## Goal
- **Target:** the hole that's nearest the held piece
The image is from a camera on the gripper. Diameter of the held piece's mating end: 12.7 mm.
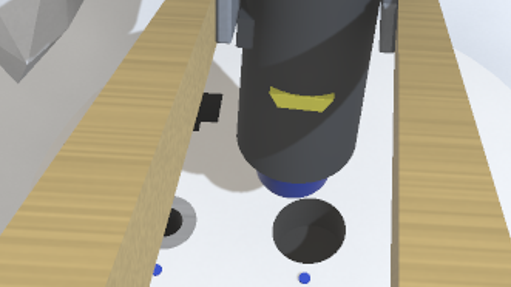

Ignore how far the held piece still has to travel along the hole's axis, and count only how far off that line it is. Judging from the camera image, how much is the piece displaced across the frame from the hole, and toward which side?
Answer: 3 mm toward the left

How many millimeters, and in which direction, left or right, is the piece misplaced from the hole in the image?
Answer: 3 mm, left

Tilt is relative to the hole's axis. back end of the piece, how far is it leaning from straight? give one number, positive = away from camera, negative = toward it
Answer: +4°

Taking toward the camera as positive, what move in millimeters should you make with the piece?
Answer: 4 mm

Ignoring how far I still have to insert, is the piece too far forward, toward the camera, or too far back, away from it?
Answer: It's too far back.

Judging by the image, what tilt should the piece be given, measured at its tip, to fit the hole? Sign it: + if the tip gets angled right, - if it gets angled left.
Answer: 5°

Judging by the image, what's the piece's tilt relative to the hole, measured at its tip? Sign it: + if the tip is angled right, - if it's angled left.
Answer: -5°

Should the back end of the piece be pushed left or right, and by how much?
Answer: Left, 5°
